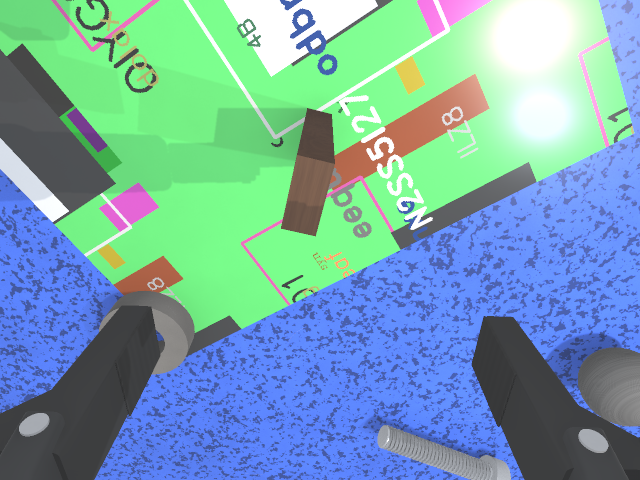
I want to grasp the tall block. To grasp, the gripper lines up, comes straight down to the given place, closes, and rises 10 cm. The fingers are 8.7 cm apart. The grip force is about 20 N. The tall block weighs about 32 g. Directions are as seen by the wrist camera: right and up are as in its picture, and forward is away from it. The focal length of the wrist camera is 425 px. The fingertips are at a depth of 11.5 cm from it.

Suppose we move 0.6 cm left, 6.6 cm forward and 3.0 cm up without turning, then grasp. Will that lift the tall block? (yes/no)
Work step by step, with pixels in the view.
Open fingertips: (201, 228) and (404, 234)
Their height above the table: 10.5 cm
Way in: clear.
Between the pads: nothing. They close 0.2 cm short of it.
Answer: no
